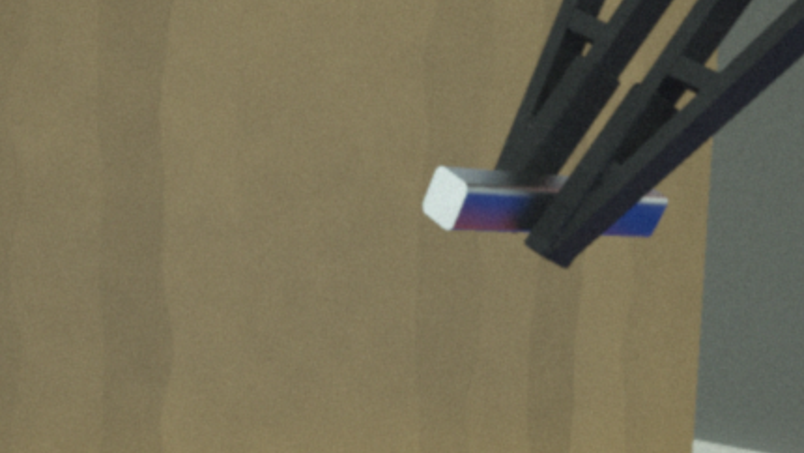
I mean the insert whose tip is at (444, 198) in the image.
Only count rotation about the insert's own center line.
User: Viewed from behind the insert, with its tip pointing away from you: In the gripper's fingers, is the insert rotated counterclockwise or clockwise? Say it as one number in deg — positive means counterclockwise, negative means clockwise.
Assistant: 2.0
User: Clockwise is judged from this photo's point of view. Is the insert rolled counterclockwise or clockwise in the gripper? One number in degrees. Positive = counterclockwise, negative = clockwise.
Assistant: -2.0
